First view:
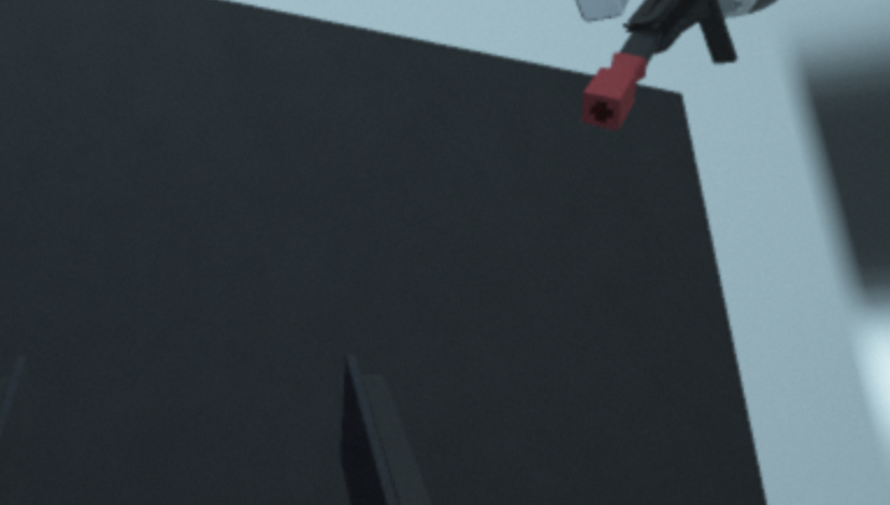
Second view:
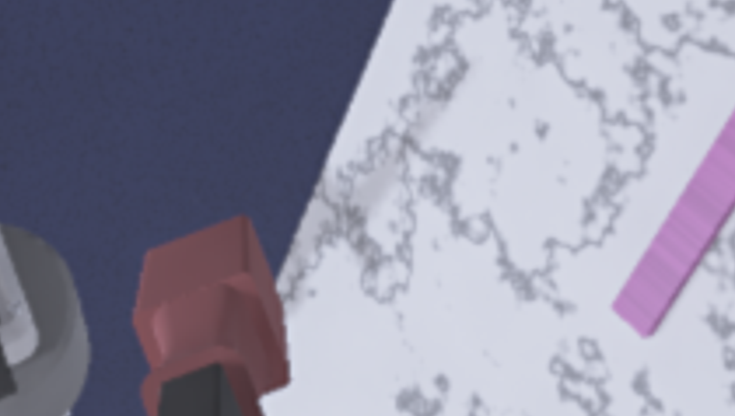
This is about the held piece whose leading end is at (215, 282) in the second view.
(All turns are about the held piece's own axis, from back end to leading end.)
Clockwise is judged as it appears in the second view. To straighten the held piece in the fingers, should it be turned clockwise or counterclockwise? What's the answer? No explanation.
clockwise
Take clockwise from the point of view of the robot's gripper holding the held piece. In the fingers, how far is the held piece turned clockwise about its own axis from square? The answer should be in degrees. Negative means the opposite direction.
-22.1
